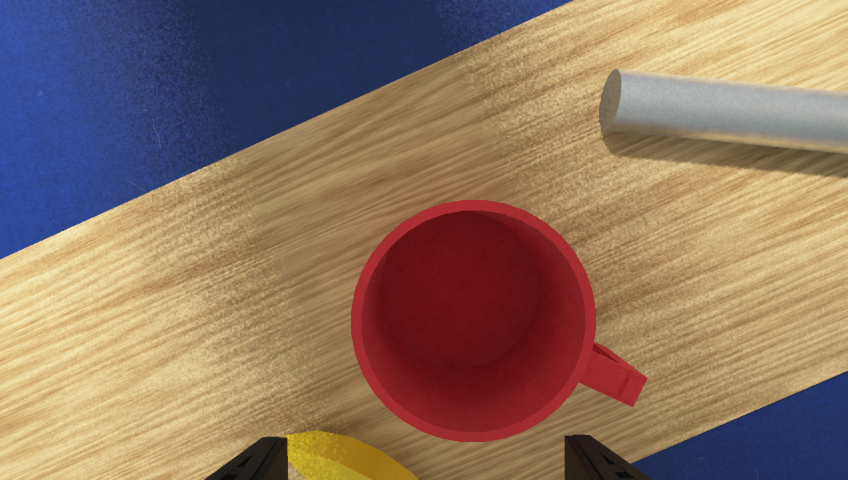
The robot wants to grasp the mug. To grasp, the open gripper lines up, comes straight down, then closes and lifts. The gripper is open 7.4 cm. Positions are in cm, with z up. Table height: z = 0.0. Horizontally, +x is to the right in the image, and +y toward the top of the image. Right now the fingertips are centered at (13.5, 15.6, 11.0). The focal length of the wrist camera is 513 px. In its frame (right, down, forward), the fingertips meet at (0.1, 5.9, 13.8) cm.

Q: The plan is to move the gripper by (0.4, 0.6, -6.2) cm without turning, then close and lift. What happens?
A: A finger hits the mug on the way in.

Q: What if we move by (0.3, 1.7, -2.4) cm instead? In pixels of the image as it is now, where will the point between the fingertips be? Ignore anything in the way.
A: (434, 368)

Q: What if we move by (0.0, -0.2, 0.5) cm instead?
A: (426, 478)

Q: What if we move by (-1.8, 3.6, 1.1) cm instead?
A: (352, 337)

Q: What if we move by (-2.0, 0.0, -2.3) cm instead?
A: (360, 424)

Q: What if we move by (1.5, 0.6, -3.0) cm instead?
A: (470, 397)
